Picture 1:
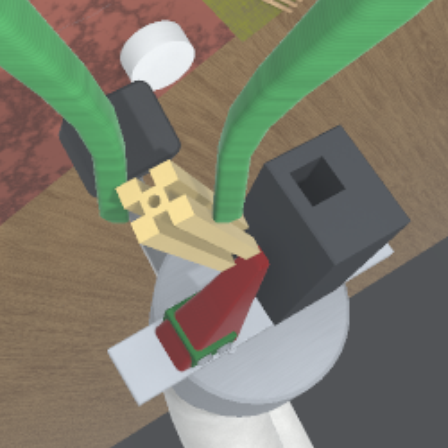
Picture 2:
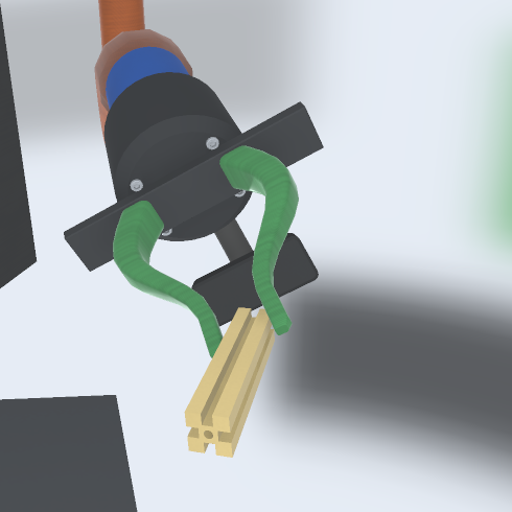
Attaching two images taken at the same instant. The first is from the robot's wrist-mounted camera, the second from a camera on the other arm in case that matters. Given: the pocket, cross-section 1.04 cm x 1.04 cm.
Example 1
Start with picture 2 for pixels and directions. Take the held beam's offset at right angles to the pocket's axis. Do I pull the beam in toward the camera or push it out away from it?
Pull it in toward the camera, 11 mm.
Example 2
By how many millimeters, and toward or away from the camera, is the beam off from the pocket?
11 mm away from the camera.
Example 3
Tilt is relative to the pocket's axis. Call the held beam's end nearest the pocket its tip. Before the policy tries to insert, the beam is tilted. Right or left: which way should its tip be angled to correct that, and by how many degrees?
Right, 28 degrees
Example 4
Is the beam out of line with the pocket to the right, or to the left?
right
